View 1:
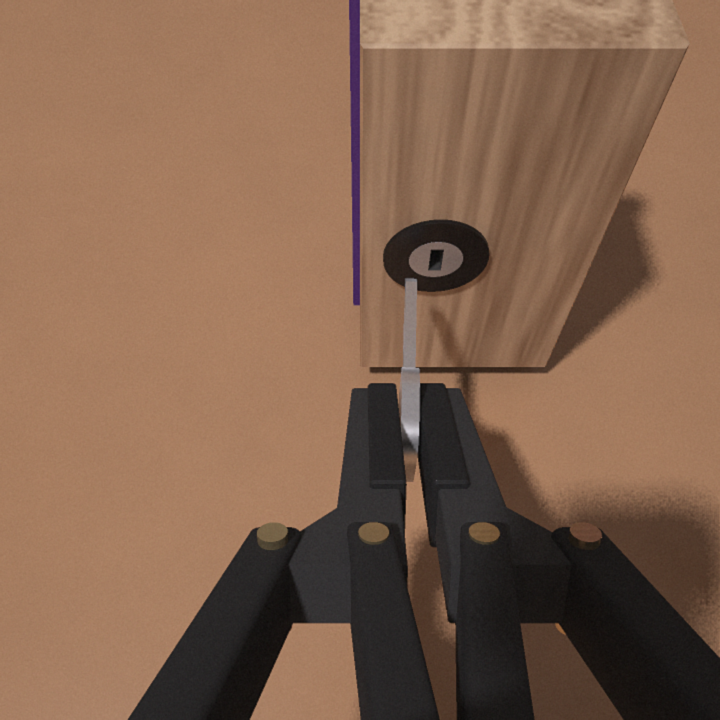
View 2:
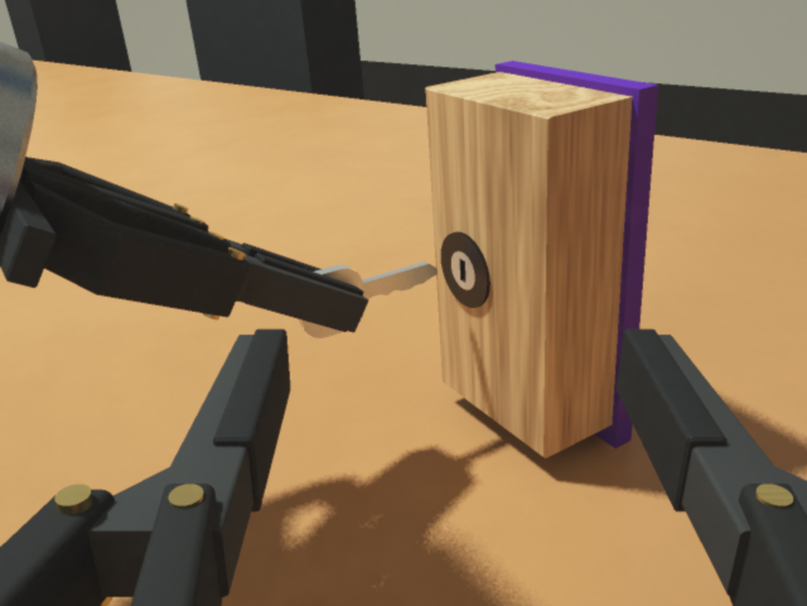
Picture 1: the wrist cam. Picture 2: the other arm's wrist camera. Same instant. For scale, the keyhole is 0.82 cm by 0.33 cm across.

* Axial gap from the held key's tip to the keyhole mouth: 6.8 mm
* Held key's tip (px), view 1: (410, 281)
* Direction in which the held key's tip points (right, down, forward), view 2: [0.87, -0.28, 0.41]

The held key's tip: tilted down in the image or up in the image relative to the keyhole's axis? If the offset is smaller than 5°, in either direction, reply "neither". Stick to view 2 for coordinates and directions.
neither

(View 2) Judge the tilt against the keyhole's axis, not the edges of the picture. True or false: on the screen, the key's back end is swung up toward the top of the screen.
True
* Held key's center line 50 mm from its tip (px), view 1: (406, 470)

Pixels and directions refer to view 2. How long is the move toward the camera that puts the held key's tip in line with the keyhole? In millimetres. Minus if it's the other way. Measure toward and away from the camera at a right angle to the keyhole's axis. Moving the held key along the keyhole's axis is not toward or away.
+5.8

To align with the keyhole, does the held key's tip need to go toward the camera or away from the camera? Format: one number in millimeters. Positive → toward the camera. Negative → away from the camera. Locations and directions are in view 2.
+5.8
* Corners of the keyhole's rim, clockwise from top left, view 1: (430, 249), (444, 249), (440, 270), (427, 270)
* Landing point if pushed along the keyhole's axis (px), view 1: (409, 259)
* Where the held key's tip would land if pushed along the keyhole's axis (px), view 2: (451, 264)

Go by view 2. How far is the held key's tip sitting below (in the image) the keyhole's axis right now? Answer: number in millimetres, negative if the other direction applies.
-3.2

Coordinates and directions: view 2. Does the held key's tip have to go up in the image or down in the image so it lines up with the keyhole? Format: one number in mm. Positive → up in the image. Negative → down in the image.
-3.2
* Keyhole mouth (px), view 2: (462, 270)
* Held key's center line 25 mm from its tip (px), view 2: (370, 289)
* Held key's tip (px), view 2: (435, 270)

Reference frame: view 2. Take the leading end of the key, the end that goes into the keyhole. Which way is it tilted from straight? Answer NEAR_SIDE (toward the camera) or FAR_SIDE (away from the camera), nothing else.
NEAR_SIDE

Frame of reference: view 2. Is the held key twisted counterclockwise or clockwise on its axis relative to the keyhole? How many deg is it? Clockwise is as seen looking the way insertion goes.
0°
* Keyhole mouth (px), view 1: (435, 259)
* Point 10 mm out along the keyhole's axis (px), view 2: (438, 279)
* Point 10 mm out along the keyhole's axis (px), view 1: (438, 291)
